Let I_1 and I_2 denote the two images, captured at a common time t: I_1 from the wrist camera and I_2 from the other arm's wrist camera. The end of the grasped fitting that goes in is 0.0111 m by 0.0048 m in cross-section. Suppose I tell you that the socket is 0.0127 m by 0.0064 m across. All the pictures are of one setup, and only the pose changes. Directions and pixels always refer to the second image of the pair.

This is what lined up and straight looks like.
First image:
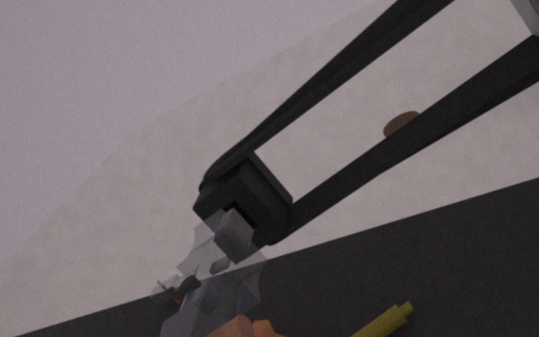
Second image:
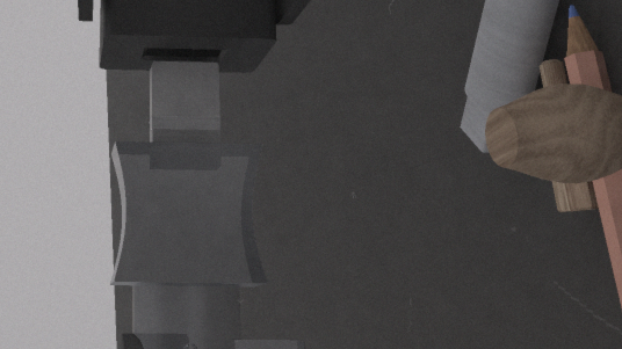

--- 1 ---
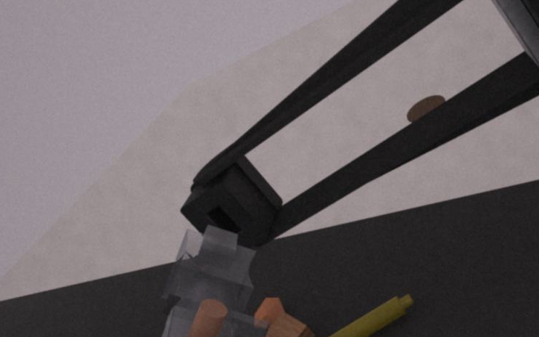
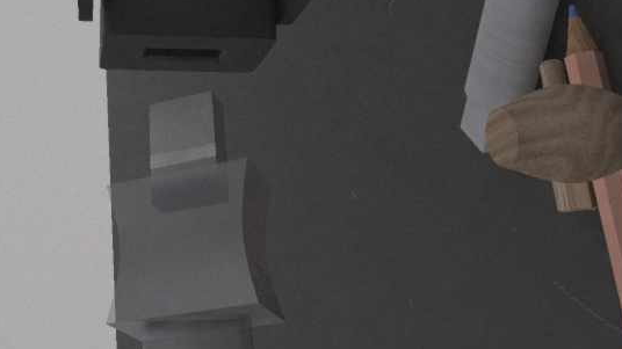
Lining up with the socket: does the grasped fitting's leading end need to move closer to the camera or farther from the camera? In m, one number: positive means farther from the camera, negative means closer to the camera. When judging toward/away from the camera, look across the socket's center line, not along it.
+0.0018
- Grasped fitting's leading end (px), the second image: (185, 103)
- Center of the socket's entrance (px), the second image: (183, 55)
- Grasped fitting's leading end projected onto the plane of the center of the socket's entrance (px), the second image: (185, 52)
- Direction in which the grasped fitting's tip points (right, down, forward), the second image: [0.00, -0.85, 0.52]

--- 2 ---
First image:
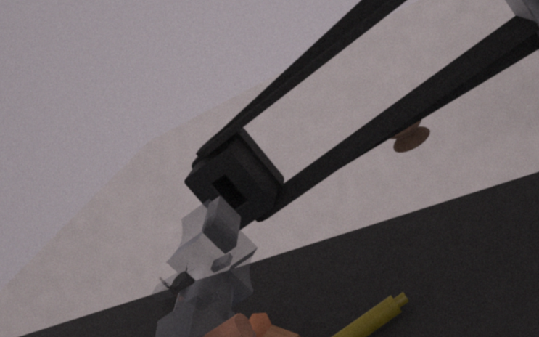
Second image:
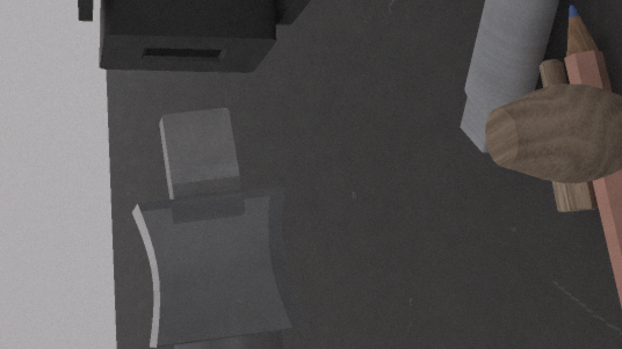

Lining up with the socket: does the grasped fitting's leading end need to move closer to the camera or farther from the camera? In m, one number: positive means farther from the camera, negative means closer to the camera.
-0.0007
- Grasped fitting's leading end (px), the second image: (193, 114)
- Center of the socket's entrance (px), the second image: (183, 55)
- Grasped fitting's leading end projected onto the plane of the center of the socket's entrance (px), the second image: (192, 56)
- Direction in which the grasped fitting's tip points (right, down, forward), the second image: [-0.13, -0.95, 0.30]

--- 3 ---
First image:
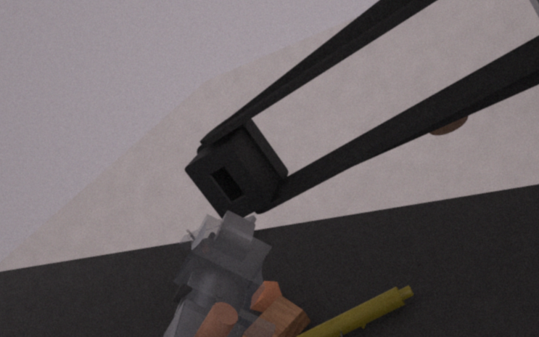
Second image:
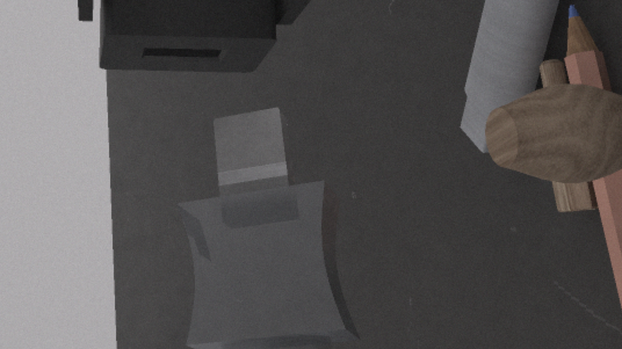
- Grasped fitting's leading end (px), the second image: (249, 117)
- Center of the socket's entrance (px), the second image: (183, 55)
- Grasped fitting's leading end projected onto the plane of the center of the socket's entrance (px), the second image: (247, 53)
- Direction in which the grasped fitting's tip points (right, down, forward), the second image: [-0.04, -0.89, 0.45]

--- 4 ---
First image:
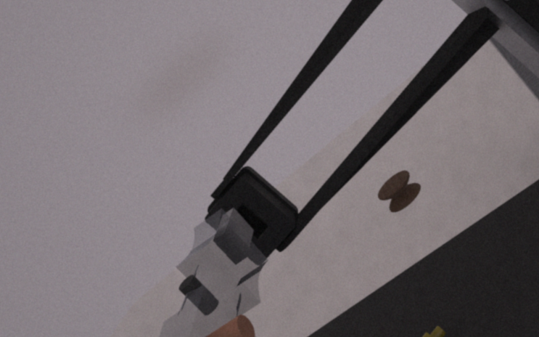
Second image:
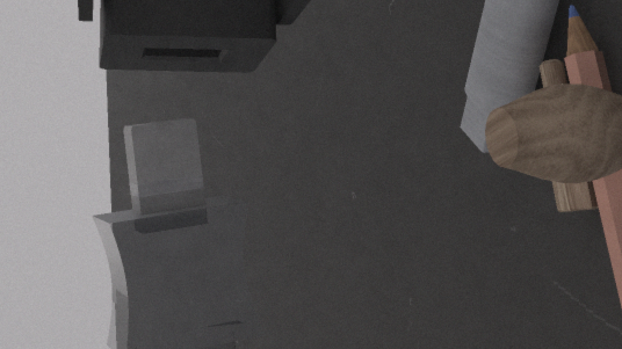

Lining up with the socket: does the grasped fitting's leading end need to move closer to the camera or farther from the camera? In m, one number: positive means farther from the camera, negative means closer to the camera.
+0.0005
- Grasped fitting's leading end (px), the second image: (159, 122)
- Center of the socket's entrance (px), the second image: (183, 55)
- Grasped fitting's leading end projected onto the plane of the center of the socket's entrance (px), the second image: (158, 54)
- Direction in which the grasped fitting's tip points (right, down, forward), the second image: [-0.12, -0.99, 0.05]

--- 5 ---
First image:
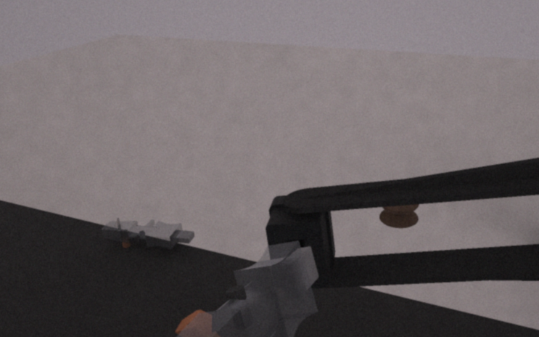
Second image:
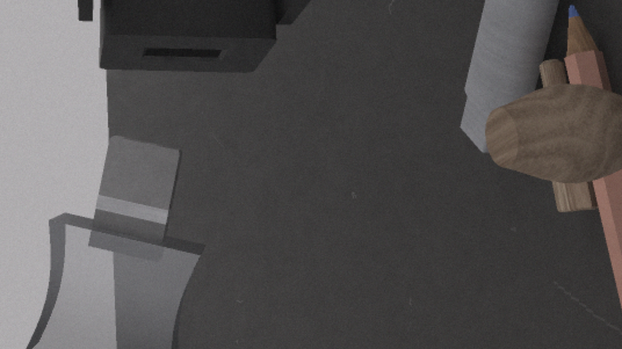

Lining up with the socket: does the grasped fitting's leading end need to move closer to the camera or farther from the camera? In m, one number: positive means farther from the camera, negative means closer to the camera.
+0.0078
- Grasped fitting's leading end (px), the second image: (147, 142)
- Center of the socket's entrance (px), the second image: (183, 55)
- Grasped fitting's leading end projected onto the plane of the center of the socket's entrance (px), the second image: (147, 42)
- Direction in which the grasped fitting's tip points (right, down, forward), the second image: [0.20, -0.98, 0.06]
